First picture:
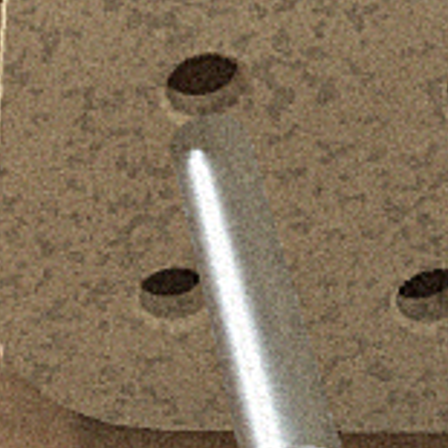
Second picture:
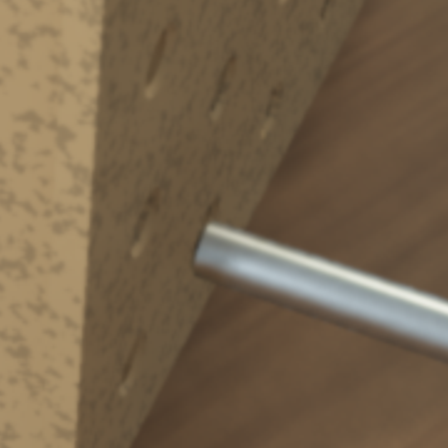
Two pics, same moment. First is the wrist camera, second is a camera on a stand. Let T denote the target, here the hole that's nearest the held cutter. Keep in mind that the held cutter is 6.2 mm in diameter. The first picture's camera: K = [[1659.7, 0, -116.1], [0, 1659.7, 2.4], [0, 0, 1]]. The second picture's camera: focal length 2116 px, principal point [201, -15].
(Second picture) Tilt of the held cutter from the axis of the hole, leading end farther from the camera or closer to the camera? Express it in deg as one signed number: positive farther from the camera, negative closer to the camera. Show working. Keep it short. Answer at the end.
If it were straight, the held cutter would be seen about 79° from end-on
It's seen about 79° from end-on
Its rear end leans 79 - 79 = 0°
Answer: 0
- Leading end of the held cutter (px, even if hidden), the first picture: [208, 140]
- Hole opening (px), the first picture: [206, 91]
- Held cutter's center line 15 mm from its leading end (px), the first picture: [243, 271]
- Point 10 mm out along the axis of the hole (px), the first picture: [227, 169]
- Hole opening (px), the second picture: [146, 222]
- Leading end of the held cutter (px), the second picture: [199, 246]
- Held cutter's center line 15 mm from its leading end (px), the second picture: [333, 292]
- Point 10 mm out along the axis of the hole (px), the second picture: [233, 252]
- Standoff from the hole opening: 6.4 mm
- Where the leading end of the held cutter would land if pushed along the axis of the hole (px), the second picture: [143, 227]
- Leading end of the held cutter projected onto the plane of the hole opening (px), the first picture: [196, 91]
